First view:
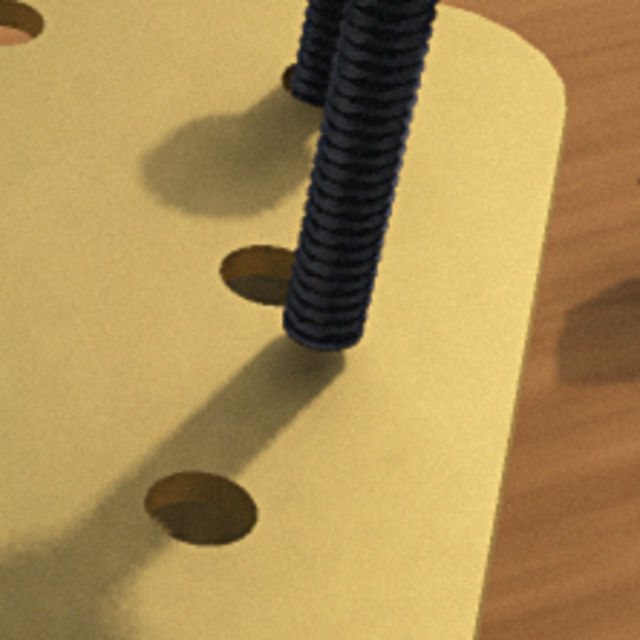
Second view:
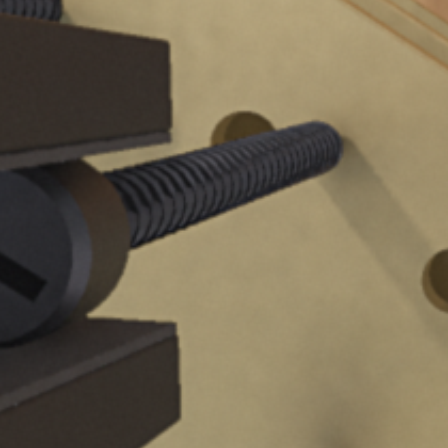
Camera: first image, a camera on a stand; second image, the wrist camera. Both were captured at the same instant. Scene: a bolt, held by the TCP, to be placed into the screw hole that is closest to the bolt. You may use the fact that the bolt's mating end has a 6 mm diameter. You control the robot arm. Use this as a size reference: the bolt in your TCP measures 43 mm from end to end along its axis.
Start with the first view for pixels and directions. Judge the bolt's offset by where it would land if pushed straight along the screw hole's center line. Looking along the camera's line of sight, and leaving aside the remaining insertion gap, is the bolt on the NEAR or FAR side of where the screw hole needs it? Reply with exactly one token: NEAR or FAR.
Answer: NEAR
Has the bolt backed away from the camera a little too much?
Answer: No
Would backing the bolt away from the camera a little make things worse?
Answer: No
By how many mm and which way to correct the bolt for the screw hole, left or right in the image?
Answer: 4.4 mm left
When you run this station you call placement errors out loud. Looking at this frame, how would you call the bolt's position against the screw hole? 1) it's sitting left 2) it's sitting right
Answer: 2
